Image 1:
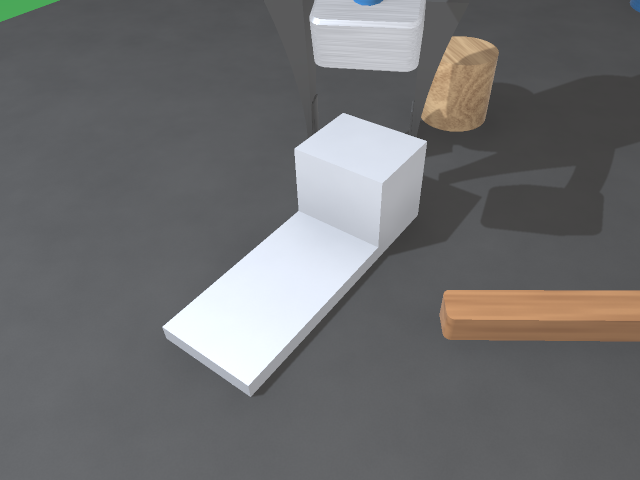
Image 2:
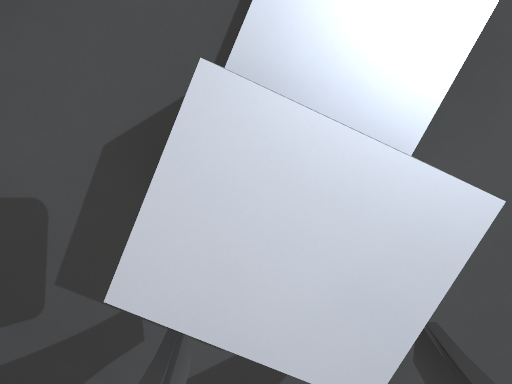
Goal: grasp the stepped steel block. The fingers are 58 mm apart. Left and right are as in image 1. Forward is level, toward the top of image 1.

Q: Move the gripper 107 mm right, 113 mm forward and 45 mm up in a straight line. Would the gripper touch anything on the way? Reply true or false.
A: false
